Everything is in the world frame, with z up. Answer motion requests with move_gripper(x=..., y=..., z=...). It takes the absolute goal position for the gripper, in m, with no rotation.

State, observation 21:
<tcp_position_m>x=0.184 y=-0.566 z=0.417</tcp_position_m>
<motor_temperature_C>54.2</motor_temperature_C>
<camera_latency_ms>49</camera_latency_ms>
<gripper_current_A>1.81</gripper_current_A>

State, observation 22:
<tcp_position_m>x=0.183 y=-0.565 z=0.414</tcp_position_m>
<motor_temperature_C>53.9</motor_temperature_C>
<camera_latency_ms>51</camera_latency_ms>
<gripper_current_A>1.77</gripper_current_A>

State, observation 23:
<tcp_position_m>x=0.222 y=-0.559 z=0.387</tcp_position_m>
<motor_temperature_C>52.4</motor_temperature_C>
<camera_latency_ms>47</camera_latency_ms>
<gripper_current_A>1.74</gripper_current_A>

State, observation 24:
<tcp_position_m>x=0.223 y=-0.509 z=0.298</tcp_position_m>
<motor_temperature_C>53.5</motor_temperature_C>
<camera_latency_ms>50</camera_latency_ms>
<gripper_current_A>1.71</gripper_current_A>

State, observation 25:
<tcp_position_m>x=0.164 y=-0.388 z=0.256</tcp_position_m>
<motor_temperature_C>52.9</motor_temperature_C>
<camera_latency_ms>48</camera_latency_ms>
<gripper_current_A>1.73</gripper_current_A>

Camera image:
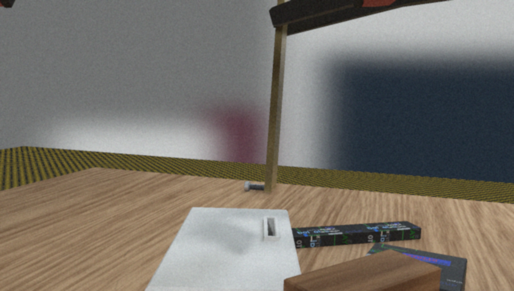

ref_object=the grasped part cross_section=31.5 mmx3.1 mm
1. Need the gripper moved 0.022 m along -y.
move_gripper(x=0.164, y=-0.410, z=0.256)

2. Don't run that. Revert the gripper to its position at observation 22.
move_gripper(x=0.183, y=-0.565, z=0.414)
